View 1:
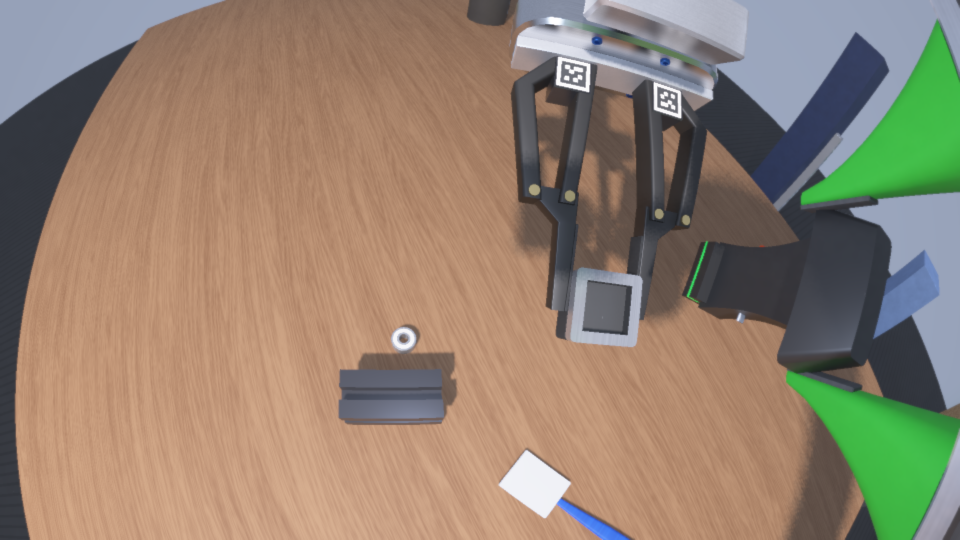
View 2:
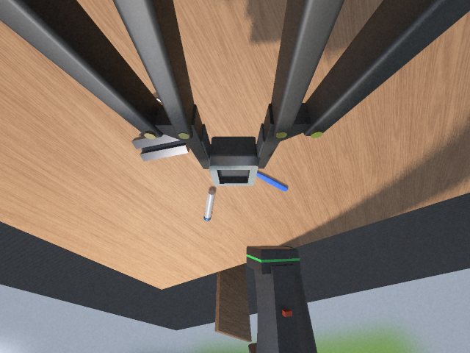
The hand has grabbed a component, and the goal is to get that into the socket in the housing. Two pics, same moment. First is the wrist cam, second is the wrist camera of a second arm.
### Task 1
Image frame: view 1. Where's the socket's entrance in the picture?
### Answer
(608, 308)
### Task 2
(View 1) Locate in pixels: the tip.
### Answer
(709, 279)
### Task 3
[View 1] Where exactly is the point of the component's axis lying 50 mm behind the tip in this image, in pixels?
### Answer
(835, 291)
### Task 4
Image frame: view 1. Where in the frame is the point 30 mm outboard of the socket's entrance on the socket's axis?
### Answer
(643, 306)
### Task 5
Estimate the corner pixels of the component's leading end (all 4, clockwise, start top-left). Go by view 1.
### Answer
(699, 244), (734, 266), (718, 314), (681, 294)
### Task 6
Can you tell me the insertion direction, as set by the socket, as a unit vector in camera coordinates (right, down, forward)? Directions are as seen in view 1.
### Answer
[-0.06, 0.11, 0.99]
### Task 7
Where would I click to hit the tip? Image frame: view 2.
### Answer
(270, 247)
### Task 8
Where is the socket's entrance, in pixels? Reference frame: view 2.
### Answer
(233, 177)
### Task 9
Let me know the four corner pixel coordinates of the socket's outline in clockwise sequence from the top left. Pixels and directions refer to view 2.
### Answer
(216, 169), (250, 169), (247, 183), (219, 183)
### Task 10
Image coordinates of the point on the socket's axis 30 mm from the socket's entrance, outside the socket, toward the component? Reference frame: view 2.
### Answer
(233, 223)
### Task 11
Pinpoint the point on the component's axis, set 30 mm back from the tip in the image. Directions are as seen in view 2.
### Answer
(276, 327)
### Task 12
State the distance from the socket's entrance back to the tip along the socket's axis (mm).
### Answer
43 mm
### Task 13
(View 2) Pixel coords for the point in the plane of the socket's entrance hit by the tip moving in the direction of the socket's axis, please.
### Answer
(262, 170)
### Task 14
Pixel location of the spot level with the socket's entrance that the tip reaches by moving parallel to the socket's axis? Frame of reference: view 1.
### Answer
(647, 289)
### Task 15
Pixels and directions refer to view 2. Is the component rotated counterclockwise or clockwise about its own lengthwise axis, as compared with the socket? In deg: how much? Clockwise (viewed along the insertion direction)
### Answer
clockwise, 16°
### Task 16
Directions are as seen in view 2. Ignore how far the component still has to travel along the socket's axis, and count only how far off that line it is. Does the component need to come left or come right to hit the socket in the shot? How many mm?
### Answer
Left, 19 mm
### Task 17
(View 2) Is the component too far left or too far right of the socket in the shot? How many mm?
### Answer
Right, 19 mm
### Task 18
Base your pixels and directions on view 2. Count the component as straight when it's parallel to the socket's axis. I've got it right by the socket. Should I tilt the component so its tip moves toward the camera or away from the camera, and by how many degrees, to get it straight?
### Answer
Tip away from the camera, 8°
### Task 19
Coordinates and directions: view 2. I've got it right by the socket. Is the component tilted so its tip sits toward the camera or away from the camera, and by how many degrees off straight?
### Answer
Tip toward the camera, 8°
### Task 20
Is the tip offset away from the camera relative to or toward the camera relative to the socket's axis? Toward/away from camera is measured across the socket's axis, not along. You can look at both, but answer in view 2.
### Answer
toward
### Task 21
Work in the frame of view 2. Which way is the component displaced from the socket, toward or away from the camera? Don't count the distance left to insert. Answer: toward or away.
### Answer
toward
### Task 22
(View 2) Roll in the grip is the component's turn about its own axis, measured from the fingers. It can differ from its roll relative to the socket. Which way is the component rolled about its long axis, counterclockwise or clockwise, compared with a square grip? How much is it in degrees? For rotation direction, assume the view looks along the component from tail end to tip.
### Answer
clockwise, 19°
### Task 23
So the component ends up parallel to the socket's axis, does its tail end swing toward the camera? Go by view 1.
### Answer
no
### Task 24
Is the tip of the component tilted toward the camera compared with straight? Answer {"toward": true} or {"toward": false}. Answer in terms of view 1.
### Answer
{"toward": false}
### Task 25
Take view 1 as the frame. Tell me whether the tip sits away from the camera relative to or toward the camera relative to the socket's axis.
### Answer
away
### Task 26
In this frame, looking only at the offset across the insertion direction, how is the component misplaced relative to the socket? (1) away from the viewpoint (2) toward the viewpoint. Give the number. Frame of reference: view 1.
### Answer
1
